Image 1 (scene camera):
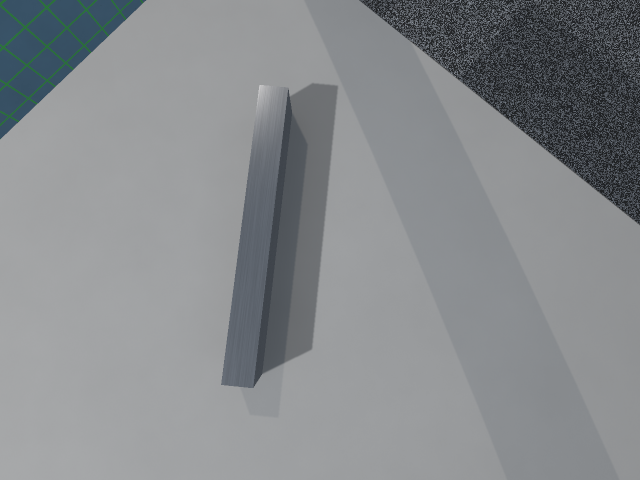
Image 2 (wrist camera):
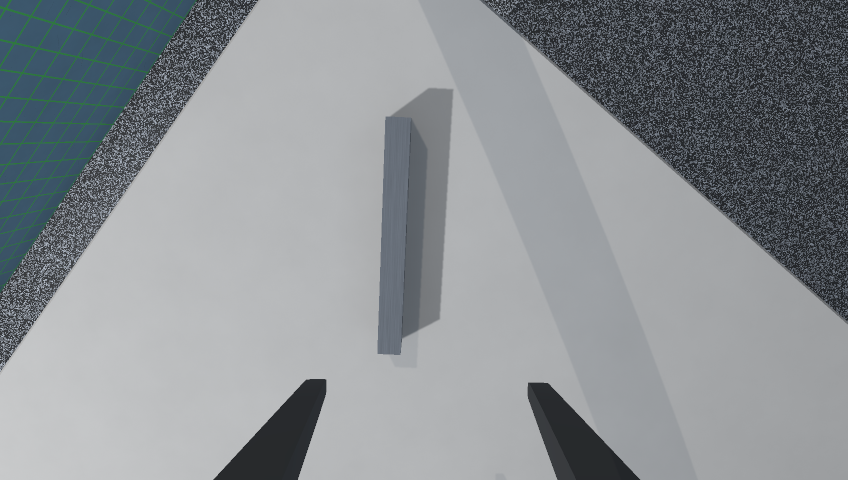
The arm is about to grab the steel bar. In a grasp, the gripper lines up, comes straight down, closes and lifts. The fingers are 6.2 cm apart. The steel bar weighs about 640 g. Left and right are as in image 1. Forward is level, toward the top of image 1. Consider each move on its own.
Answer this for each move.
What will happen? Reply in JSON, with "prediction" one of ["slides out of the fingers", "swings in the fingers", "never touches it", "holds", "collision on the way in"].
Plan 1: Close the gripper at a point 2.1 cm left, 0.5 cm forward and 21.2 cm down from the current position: {"prediction": "holds"}
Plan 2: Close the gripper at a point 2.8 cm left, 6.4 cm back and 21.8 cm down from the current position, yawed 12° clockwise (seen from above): {"prediction": "swings in the fingers"}
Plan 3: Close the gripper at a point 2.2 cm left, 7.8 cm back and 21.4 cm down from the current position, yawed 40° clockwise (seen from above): {"prediction": "slides out of the fingers"}
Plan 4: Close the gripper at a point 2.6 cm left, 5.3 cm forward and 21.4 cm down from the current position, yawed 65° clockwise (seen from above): {"prediction": "collision on the way in"}
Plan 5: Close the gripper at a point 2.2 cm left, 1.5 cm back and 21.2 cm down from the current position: {"prediction": "holds"}
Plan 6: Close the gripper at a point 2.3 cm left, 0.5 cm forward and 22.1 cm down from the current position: {"prediction": "holds"}
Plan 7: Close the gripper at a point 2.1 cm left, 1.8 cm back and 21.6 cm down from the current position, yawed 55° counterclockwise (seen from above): {"prediction": "swings in the fingers"}
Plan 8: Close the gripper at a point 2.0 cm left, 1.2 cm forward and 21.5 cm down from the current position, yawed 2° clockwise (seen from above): {"prediction": "holds"}
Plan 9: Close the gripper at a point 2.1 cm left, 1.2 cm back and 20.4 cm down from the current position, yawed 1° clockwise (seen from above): {"prediction": "holds"}
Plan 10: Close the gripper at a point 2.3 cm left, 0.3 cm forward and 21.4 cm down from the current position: {"prediction": "holds"}
